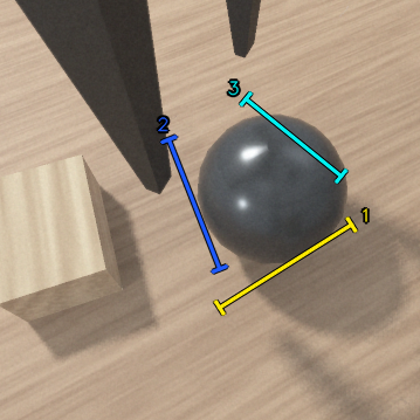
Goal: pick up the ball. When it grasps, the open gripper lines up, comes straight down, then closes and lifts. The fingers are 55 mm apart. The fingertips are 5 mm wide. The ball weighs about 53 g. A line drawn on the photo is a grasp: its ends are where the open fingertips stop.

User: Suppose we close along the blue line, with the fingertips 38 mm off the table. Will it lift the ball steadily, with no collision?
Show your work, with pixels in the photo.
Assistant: Open fingertips: [168, 139] and [219, 269]
Way in: clear.
Between the pads: nothing. They close 2 mm to the side of it.
Answer: No.
